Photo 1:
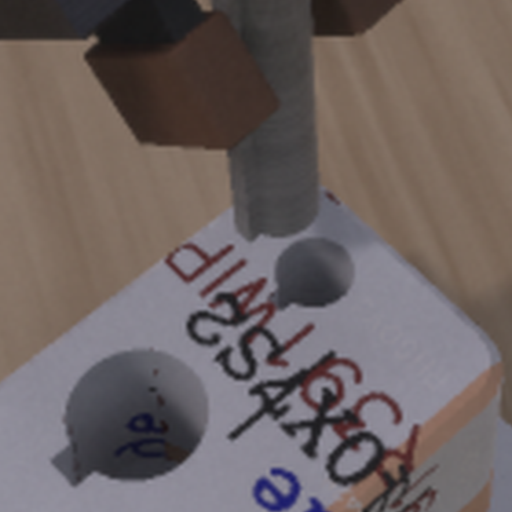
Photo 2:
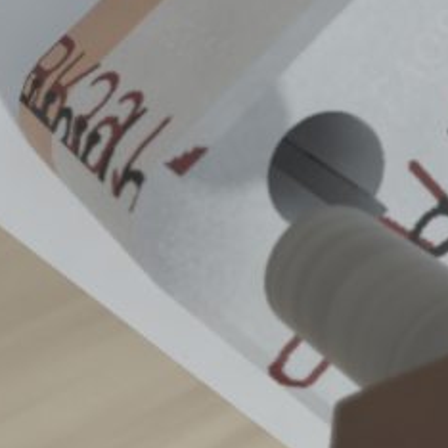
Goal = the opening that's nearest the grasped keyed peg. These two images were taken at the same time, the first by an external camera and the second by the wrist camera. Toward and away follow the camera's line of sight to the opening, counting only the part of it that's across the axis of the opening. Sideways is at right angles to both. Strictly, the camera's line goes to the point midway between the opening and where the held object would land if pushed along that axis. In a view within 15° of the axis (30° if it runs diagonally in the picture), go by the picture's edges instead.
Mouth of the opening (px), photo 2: [327, 172]
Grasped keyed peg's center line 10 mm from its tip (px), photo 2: [380, 309]
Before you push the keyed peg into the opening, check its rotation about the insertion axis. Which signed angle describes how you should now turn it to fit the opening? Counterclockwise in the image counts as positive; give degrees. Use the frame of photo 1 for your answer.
-5°
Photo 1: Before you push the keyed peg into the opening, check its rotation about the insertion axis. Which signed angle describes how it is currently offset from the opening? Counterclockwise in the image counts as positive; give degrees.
+5°
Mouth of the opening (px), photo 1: [314, 272]
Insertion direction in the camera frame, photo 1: [0.00, 0.67, 0.74]
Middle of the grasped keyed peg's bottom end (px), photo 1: [280, 204]
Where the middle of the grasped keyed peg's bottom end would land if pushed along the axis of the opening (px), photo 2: [275, 228]
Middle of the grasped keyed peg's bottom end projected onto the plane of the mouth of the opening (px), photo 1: [282, 242]
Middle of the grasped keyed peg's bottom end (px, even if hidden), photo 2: [322, 266]
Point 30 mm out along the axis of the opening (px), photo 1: [310, 157]
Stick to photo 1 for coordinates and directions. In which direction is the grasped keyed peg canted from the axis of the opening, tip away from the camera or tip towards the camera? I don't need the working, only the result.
Away
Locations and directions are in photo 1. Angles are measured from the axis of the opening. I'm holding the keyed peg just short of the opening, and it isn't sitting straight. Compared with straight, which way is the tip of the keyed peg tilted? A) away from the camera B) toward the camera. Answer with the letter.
A
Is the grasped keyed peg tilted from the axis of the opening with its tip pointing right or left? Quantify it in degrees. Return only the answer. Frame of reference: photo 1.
1° right
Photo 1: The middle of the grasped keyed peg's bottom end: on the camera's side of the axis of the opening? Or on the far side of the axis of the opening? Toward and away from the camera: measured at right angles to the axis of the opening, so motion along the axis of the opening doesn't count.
Far side
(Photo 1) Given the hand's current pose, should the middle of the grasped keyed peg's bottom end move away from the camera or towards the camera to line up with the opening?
Towards
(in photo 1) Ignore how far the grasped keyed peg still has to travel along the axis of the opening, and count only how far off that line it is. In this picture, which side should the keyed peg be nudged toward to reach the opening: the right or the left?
It should be nudged toward the right.
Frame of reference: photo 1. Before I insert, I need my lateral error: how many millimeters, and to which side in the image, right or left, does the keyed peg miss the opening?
5 mm, left
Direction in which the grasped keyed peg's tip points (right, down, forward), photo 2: [-0.60, -0.31, 0.73]
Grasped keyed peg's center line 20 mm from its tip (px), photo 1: [275, 132]
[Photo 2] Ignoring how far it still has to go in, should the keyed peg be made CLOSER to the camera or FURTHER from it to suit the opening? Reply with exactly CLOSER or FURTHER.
FURTHER
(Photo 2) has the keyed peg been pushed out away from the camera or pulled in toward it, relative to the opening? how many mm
pulled in toward the camera, 1 mm
